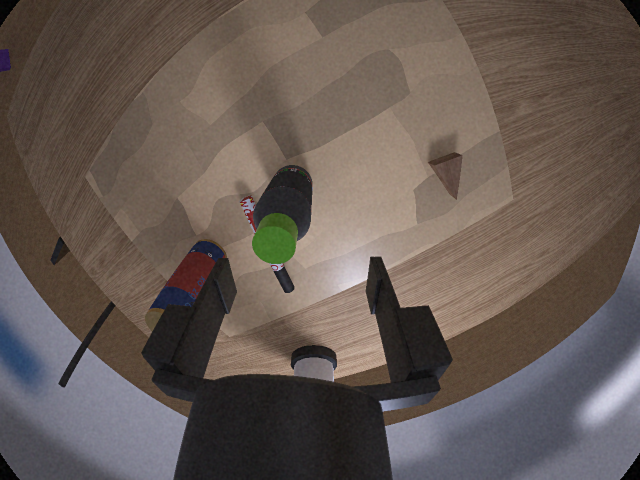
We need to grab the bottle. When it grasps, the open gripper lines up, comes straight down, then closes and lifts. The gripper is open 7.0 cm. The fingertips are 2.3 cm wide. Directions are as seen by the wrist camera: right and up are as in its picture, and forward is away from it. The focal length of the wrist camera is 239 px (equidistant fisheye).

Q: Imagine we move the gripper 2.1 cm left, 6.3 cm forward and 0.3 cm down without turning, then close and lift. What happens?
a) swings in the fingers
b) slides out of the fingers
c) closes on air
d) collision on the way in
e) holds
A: c

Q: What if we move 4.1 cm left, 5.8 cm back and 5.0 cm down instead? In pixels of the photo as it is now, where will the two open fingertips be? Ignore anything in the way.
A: (121, 398) and (272, 436)

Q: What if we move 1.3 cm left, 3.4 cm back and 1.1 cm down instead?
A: (179, 310) and (351, 316)

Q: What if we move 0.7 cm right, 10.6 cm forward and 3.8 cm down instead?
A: (280, 297) and (352, 297)

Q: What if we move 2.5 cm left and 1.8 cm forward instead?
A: (206, 269) and (318, 270)
